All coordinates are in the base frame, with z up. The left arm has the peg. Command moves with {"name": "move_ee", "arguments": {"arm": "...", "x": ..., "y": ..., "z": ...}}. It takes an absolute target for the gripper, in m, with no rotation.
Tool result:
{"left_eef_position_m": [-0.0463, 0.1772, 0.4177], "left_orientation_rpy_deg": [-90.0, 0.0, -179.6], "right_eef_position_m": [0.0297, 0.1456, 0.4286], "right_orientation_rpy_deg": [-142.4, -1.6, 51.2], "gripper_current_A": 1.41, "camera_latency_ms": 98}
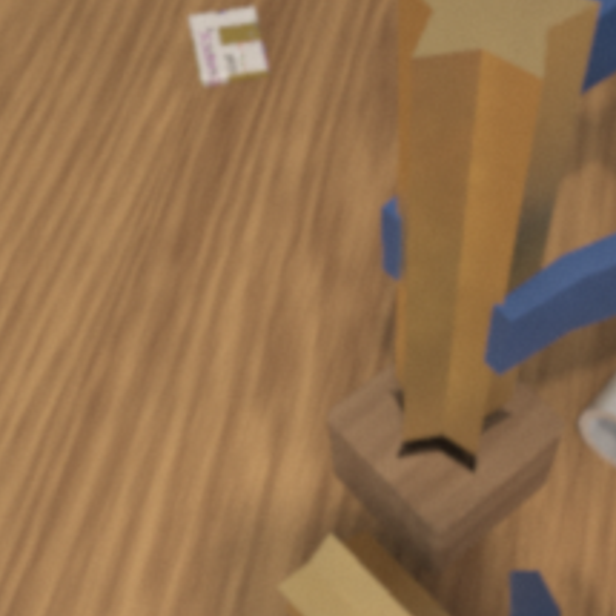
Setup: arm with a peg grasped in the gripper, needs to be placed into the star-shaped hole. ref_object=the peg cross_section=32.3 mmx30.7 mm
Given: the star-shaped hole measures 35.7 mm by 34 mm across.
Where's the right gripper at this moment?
[0.0297, 0.1456, 0.4286]
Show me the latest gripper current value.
1.41 A
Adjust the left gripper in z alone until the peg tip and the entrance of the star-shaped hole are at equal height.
{"name": "move_ee", "arguments": {"arm": "left", "x": -0.0463, "y": 0.1772, "z": 0.4107}}
